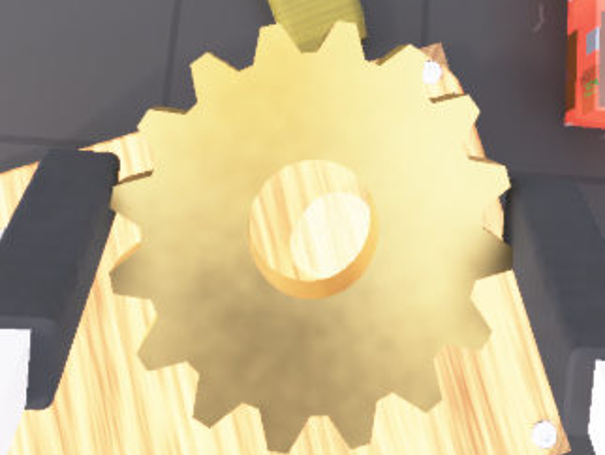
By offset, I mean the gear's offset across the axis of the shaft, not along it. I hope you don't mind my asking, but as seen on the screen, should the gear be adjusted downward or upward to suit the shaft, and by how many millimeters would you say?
Downward, 1.1 mm
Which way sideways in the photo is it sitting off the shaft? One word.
left
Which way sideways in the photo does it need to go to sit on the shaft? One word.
right
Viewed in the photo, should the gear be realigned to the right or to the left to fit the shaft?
Right
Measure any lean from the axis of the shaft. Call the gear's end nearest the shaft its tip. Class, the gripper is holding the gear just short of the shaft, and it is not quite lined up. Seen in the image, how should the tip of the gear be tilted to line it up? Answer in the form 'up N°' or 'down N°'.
down 9°
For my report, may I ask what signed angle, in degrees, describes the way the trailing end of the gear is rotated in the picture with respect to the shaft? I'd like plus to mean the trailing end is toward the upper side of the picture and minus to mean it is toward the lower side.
-9°
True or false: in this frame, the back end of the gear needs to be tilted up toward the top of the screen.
True
